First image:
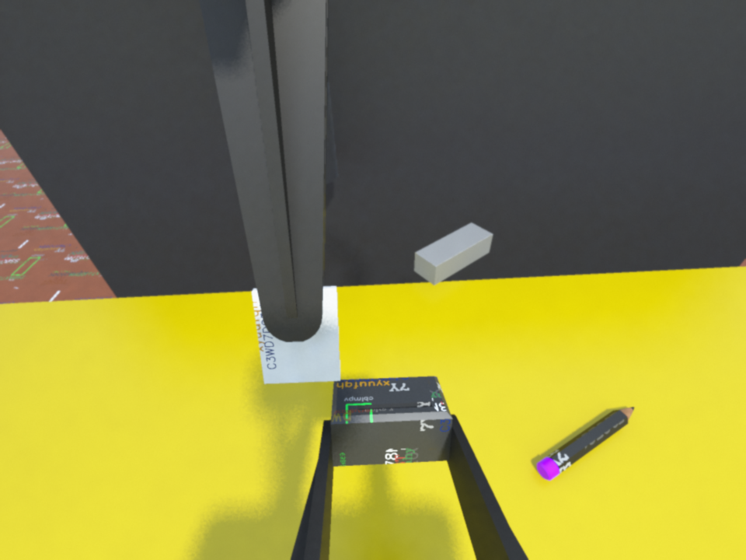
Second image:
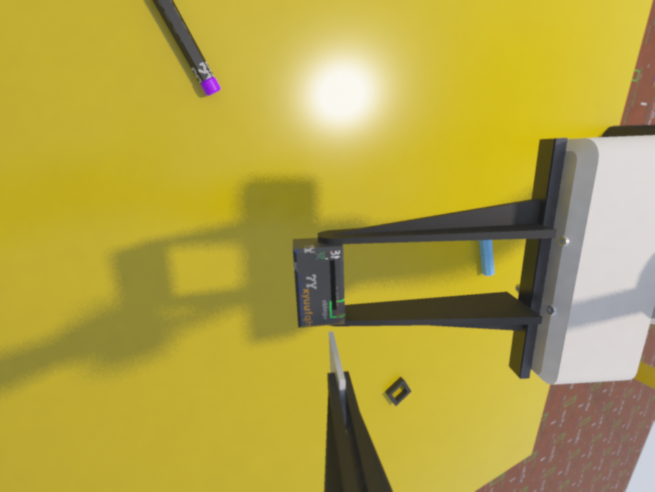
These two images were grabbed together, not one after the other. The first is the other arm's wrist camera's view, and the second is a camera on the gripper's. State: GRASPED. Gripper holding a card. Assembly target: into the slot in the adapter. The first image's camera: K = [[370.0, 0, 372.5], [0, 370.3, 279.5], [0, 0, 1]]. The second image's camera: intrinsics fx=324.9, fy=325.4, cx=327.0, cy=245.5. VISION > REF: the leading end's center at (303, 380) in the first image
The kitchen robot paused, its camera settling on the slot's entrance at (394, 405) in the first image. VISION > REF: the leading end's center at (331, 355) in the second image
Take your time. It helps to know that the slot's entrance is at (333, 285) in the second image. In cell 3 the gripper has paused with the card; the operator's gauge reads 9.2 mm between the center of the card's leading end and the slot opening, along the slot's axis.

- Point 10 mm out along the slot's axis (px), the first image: (395, 380)
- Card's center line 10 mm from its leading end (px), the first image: (300, 353)
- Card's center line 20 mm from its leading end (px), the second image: (338, 385)
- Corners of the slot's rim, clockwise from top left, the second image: (329, 260), (335, 259), (336, 309), (331, 310)
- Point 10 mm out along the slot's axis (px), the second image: (335, 294)
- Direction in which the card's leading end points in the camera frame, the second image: [-0.11, -0.27, 0.96]
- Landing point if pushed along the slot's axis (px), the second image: (329, 343)
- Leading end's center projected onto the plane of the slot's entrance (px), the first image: (305, 404)

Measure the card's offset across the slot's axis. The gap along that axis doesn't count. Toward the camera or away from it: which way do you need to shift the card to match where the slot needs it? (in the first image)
Toward

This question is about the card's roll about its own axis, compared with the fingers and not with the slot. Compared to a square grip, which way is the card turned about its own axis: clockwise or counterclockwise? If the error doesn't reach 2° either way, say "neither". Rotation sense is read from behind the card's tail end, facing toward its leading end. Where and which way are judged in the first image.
neither

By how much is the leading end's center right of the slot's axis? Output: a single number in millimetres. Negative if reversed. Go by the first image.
-29
